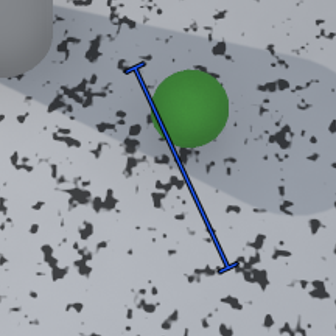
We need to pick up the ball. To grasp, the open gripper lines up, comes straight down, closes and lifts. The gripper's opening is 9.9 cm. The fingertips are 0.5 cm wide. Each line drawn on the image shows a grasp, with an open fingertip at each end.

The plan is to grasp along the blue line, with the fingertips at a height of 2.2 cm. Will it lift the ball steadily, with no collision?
No.
